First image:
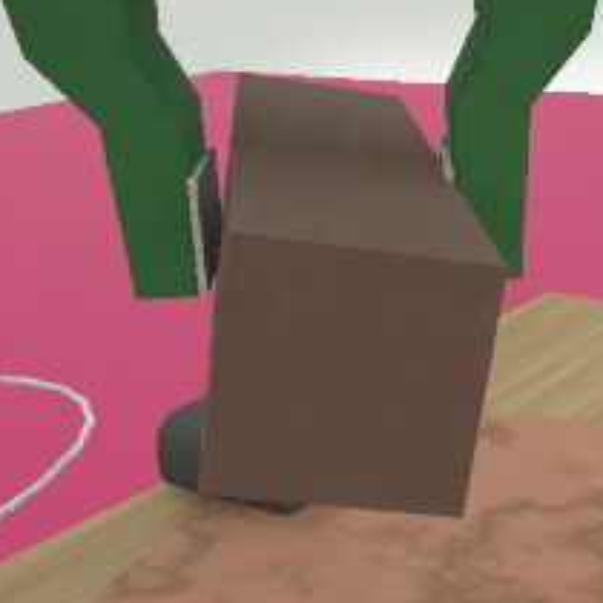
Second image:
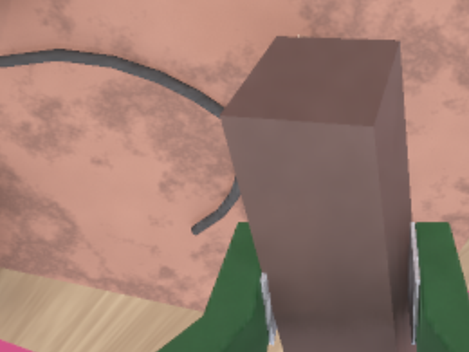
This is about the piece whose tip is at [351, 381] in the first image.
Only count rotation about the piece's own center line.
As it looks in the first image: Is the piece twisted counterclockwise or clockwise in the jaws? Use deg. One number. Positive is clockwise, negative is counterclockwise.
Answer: 12
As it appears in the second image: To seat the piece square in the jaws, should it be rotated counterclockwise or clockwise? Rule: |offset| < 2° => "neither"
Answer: counterclockwise
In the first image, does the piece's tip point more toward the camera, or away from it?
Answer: toward
